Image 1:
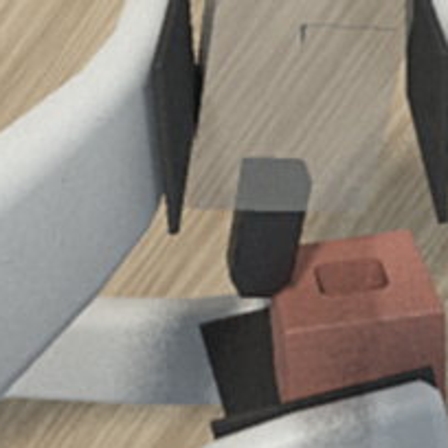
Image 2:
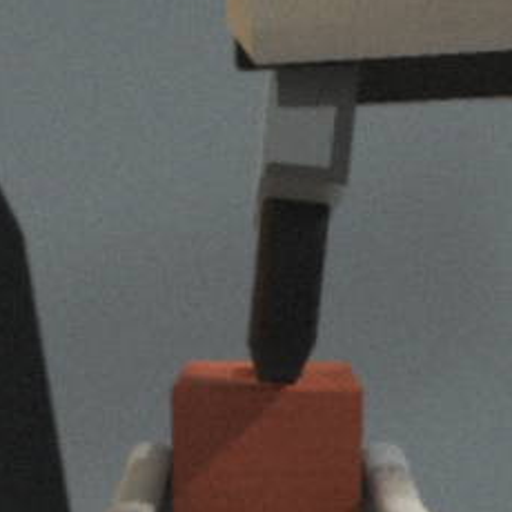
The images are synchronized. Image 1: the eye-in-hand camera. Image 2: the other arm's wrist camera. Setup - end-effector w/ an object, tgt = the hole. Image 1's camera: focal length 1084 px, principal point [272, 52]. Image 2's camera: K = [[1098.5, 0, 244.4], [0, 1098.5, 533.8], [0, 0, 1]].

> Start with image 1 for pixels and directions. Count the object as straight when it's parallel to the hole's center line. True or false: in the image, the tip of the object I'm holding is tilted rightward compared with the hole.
False

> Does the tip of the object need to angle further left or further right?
Further right

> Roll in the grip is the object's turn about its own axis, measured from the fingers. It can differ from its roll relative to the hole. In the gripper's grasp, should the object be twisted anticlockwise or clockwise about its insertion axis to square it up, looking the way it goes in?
Clockwise

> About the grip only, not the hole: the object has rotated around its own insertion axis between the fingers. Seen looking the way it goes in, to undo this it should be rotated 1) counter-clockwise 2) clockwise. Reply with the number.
2

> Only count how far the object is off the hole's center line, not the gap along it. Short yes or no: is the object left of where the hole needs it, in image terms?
Yes

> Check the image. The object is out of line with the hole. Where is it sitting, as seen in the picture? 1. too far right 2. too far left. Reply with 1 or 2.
2

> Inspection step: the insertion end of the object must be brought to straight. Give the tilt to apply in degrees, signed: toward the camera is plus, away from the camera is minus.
4°

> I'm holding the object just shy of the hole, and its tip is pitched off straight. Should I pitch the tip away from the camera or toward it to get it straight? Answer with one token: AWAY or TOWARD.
TOWARD

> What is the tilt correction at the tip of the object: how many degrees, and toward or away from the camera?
4° toward the camera

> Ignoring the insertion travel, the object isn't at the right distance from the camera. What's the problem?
It's too close to the camera.

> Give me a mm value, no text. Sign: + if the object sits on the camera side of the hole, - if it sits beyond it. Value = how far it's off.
2.4
